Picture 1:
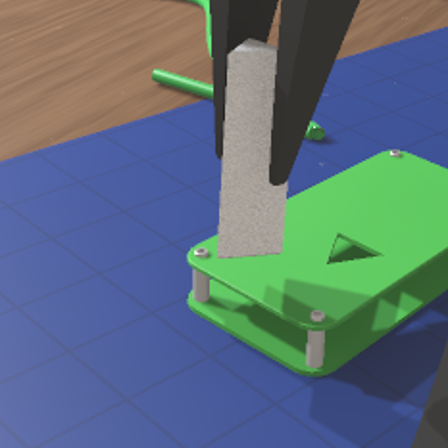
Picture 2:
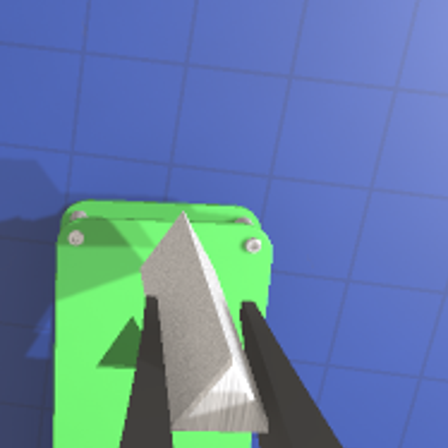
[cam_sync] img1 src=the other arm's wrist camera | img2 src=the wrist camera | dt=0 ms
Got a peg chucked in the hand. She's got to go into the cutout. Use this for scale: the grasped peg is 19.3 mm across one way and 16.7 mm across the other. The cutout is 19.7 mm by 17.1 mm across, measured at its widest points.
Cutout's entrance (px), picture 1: [349, 250]
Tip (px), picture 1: [244, 249]
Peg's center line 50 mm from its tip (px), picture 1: [255, 86]
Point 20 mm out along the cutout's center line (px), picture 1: [353, 196]
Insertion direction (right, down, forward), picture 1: [-0.09, 0.90, 0.43]
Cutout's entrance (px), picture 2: [130, 351]
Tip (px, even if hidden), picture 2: [178, 248]
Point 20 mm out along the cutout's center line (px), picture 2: [131, 389]
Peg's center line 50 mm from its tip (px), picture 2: [213, 370]
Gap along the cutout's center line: 12.3 mm
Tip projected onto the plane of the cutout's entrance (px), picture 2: [175, 232]
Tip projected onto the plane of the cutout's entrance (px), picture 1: [244, 284]
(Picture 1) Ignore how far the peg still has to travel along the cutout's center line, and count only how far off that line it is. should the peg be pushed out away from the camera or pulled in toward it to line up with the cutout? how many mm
pushed out away from the camera, 21.0 mm
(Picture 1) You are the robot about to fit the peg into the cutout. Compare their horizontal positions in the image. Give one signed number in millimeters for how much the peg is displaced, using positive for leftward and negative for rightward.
+32.0 mm
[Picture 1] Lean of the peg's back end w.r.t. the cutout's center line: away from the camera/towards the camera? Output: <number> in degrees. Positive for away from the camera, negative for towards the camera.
7
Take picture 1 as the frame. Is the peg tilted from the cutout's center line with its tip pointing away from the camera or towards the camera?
Towards
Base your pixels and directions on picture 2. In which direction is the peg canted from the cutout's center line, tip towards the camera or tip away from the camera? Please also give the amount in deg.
Towards, 7°
